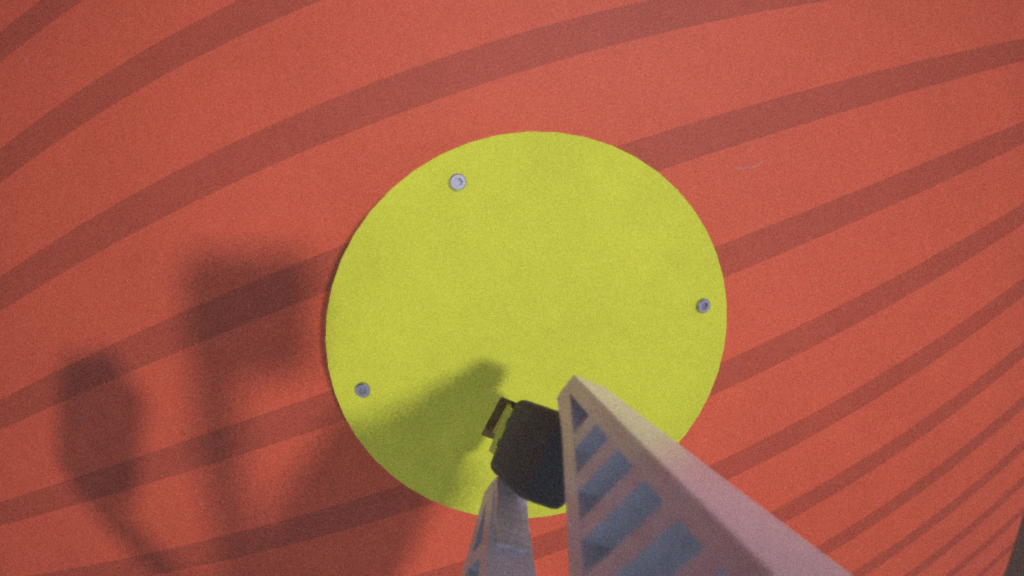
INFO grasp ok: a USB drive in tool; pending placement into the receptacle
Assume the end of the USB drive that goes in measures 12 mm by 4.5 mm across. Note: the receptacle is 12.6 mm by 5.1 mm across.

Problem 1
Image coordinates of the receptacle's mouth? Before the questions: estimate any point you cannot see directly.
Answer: [499, 419]
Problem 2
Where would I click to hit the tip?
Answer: [505, 431]
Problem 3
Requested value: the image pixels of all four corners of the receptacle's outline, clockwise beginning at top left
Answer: [501, 396], [518, 403], [497, 441], [480, 434]
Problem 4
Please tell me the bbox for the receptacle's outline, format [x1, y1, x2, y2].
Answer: [480, 396, 518, 441]
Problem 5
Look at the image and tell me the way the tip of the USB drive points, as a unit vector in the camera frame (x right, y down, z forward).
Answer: [-0.26, 0.10, 0.96]
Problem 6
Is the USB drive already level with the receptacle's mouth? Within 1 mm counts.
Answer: No
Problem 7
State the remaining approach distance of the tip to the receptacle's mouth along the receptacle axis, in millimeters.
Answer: 13.2 mm
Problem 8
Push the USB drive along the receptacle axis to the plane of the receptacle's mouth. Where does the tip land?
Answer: [499, 408]
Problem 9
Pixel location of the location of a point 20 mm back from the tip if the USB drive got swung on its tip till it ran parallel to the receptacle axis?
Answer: [517, 475]
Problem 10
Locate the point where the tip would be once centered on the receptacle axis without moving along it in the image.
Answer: [505, 443]
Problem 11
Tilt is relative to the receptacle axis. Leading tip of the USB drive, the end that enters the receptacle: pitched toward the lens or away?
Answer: Away
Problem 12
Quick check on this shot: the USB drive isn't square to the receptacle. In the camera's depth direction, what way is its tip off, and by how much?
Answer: Away from the camera, 17°
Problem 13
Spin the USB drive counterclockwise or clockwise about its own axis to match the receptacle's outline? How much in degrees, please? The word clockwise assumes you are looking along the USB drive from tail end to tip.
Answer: 0 degrees
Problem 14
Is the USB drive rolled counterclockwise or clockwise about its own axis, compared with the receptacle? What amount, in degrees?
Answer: 0 degrees
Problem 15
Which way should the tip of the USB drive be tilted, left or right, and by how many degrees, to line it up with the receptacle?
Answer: Right, 11 degrees
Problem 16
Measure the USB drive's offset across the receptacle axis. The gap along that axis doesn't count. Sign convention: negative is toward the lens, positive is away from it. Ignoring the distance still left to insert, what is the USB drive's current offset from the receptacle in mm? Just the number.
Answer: -3.2
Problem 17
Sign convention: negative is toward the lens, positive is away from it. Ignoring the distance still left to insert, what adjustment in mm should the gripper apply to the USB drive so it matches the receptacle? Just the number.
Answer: 3.2
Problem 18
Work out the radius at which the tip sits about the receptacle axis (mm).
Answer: 3.3
